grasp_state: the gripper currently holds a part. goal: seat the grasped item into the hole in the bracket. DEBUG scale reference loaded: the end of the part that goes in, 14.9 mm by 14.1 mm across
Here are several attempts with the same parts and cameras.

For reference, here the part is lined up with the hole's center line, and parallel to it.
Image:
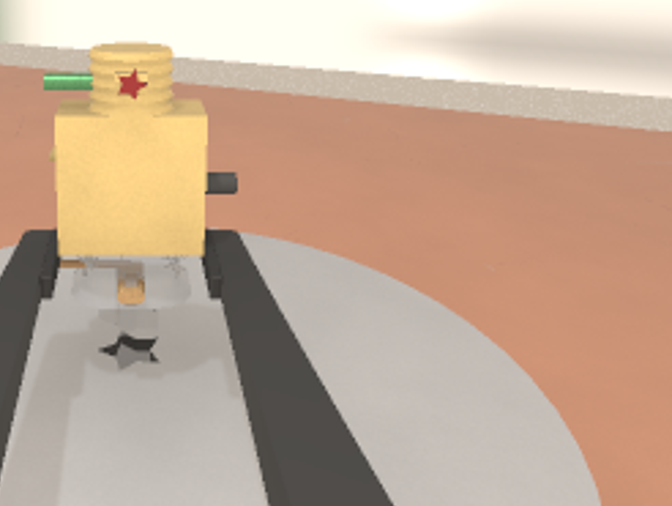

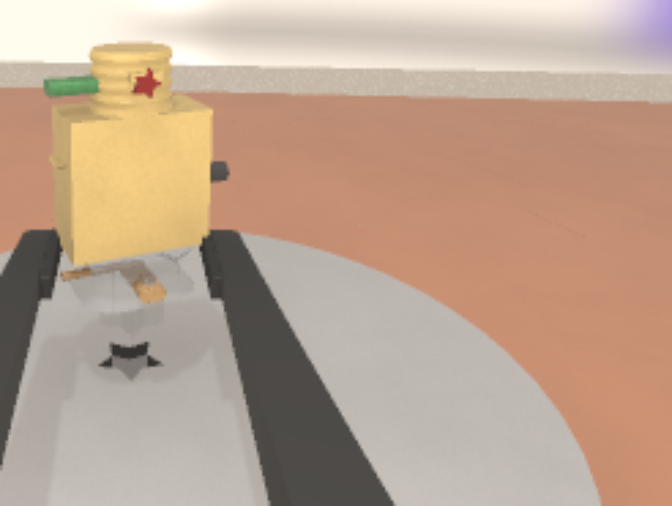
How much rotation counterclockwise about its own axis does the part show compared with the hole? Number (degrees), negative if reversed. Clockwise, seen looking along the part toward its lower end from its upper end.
0

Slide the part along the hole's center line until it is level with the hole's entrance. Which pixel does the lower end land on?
(131, 358)
